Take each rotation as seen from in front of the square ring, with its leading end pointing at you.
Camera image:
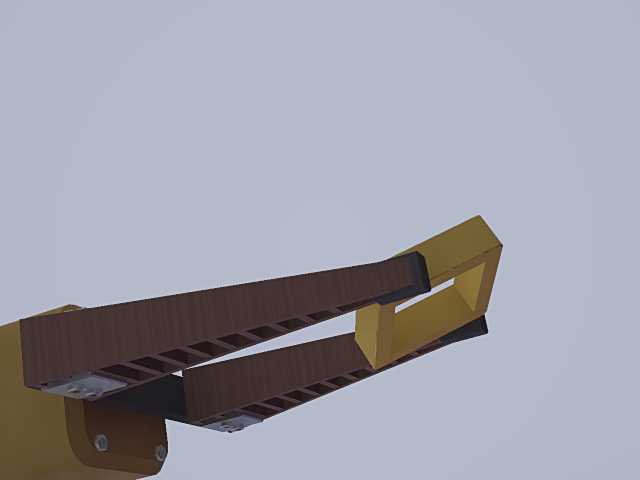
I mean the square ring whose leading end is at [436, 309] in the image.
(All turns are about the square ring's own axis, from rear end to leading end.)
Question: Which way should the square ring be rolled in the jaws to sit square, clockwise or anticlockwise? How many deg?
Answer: 27 degrees anticlockwise
